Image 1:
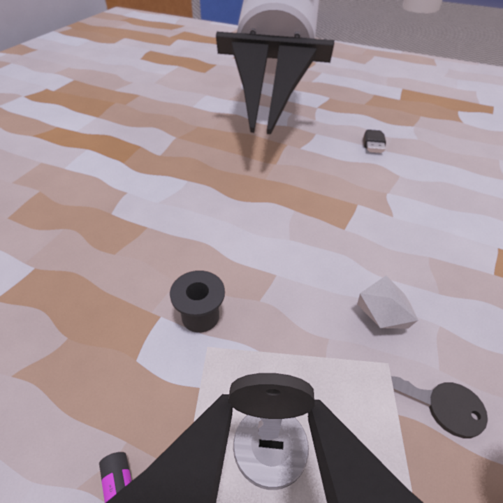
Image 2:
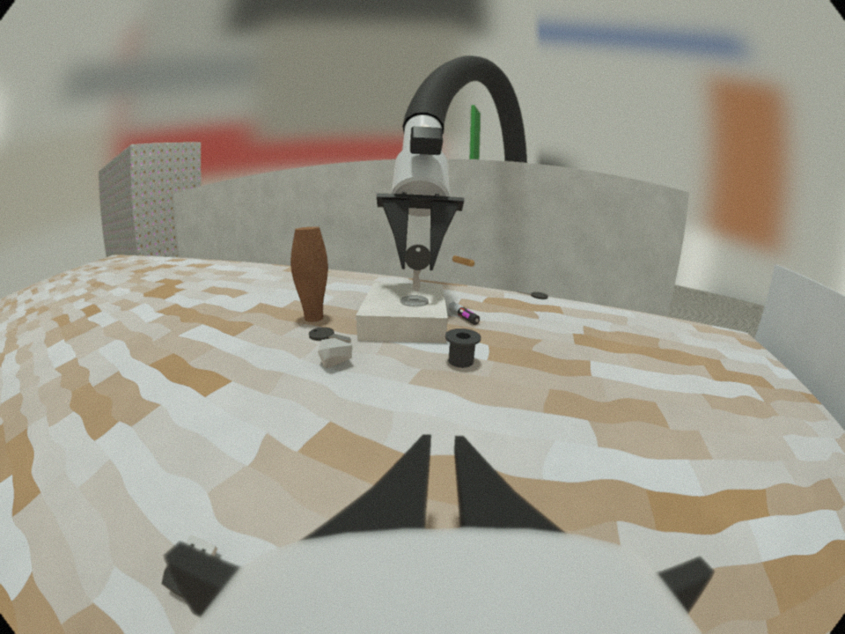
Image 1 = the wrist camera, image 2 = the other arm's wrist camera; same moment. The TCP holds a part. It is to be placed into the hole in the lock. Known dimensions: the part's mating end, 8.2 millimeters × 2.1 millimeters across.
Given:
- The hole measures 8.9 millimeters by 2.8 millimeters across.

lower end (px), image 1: (265, 436)
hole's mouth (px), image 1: (271, 444)
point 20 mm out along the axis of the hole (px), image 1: (275, 424)
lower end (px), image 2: (417, 291)
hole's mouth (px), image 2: (414, 299)
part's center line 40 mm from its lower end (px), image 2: (418, 249)
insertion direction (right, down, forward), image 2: [-0.03, 0.93, 0.38]
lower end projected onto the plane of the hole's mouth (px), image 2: (417, 299)
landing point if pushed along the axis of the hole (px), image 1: (264, 443)
